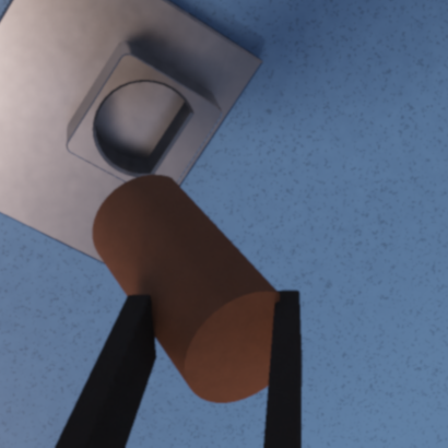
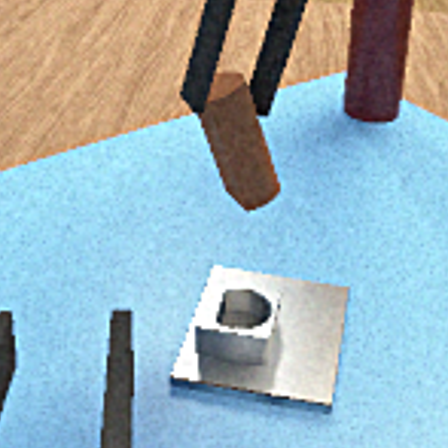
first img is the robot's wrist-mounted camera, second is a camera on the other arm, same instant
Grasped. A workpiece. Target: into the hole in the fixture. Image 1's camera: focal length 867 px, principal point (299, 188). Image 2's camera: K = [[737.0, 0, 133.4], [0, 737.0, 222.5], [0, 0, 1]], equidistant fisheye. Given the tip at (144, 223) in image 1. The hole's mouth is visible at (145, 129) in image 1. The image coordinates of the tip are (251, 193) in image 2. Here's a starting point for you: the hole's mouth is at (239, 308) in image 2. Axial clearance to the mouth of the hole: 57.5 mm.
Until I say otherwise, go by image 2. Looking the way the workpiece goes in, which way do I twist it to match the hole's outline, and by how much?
Clockwise, 37°

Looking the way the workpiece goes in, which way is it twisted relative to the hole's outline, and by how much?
Counterclockwise, 37°

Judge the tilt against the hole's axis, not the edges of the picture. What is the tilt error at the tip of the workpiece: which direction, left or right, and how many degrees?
Right, 19°

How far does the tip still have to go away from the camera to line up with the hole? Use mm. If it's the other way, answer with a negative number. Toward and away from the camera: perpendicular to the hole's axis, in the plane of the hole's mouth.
-6

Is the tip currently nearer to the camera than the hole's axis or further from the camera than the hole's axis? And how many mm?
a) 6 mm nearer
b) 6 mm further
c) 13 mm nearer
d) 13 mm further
b
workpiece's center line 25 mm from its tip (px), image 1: (189, 278)
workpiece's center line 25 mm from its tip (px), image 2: (233, 143)
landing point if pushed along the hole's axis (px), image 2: (244, 300)
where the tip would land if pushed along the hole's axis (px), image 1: (131, 144)
